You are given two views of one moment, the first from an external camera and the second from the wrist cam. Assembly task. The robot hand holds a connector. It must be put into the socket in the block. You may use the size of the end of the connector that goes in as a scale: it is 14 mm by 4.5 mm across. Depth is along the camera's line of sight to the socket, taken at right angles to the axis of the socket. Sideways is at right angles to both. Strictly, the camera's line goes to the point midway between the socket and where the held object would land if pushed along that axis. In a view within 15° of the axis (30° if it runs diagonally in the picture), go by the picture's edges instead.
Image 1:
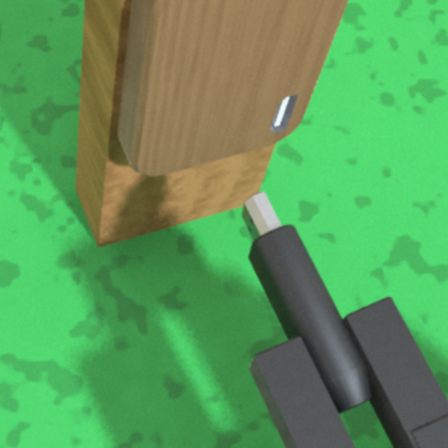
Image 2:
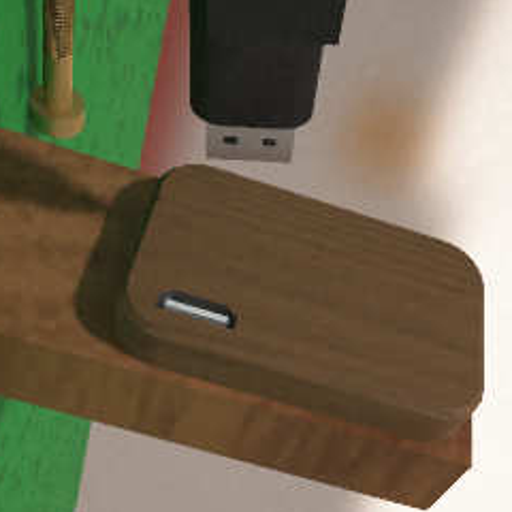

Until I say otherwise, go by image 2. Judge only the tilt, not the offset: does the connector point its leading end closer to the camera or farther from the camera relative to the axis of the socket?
Farther

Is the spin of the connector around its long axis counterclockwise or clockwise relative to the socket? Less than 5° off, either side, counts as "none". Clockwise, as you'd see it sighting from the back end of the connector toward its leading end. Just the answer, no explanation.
Counterclockwise

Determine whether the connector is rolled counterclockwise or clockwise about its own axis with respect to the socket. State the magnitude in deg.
11° counterclockwise

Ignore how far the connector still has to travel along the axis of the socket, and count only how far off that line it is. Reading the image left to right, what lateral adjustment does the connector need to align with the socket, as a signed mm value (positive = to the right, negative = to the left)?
-1.0 mm

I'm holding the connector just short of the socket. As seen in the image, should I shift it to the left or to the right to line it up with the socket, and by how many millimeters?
To the left, 1.0 mm

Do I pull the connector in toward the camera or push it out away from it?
Pull it in toward the camera, 17.8 mm.

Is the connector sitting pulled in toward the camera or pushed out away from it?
Pushed out away from the camera, 17.8 mm.

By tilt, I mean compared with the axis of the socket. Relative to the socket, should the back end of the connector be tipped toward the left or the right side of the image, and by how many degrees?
Toward the right side, 9 degrees

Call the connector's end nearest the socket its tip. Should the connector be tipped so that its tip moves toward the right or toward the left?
Its tip should move toward the left.
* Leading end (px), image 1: (251, 204)
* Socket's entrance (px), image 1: (283, 114)
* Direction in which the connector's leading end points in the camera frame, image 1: [-0.38, -0.85, 0.37]
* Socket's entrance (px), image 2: (197, 308)
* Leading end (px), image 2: (248, 152)
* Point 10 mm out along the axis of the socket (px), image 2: (208, 270)
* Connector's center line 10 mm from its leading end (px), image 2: (252, 101)
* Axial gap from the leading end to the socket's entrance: 20.7 mm
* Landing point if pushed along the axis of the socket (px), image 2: (223, 239)
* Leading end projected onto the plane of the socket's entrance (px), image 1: (214, 130)
